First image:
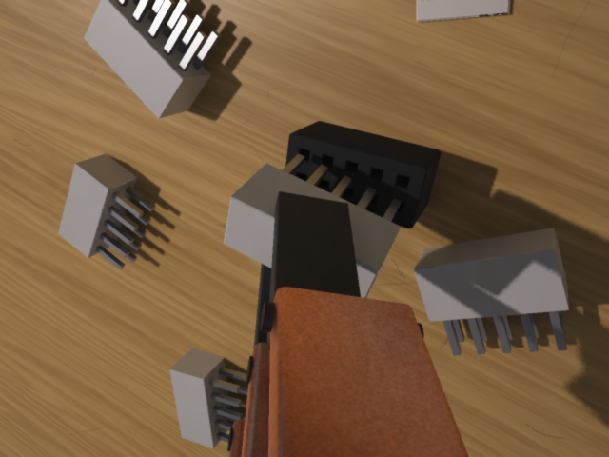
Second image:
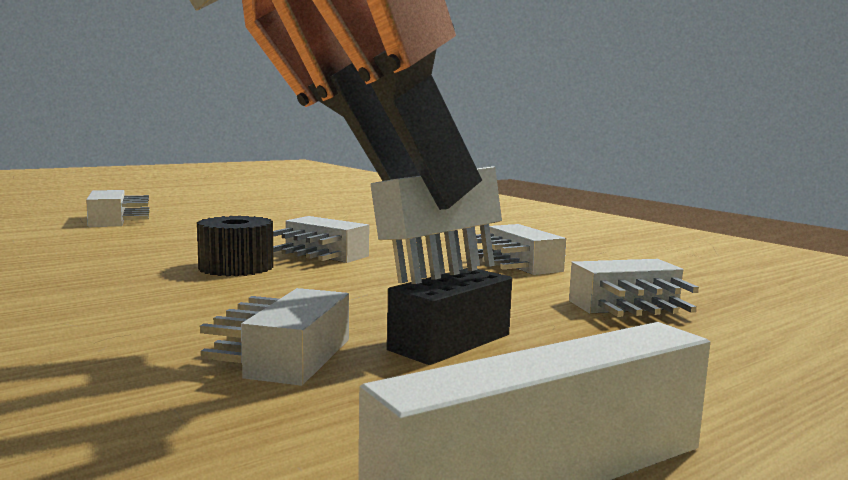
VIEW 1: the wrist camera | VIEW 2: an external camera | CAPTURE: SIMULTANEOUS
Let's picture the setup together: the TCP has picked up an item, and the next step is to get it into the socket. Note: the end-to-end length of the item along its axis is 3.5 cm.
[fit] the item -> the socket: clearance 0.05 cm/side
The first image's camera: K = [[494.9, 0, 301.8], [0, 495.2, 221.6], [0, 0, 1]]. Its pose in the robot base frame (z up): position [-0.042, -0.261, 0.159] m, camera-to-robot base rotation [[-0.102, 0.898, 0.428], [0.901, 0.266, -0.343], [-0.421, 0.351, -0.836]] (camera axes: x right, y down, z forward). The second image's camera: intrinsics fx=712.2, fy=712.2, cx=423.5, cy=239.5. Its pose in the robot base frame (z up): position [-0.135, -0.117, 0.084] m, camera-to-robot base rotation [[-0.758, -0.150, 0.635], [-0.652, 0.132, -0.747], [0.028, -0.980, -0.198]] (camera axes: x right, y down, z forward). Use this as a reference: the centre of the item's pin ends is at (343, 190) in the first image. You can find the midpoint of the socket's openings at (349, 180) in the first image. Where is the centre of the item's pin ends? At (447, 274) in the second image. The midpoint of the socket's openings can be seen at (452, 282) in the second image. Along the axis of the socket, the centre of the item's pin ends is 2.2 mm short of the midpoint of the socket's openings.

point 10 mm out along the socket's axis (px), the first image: (337, 190)
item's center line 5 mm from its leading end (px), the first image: (337, 198)
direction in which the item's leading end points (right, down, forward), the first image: [0.42, -0.53, 0.73]
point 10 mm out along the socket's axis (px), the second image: (453, 253)
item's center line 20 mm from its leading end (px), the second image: (439, 216)
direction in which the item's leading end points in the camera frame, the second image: [0.14, 0.99, 0.07]
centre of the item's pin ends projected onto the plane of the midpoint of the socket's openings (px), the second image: (447, 280)
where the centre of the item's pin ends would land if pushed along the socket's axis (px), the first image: (346, 188)
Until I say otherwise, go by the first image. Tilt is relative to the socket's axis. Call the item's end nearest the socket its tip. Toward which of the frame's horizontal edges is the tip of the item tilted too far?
Toward the top edge
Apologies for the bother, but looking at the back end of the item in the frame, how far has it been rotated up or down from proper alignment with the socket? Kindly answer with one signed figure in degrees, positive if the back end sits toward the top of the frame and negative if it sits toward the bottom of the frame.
-12°
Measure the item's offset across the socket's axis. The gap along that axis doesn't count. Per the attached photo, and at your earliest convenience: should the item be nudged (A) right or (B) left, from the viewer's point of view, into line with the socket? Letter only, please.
A
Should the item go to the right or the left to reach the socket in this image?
The right
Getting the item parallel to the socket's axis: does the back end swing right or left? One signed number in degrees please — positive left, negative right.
-1
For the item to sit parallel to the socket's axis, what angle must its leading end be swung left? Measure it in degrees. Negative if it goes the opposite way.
+1
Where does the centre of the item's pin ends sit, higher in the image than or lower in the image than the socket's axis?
lower
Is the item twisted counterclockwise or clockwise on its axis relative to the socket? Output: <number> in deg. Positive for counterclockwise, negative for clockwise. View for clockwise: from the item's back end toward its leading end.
-11
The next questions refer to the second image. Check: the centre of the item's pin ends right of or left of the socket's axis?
left
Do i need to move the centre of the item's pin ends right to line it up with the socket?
yes
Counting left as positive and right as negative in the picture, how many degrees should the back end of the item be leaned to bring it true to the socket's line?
-10°
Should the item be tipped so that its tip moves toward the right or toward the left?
Its tip should move toward the left.
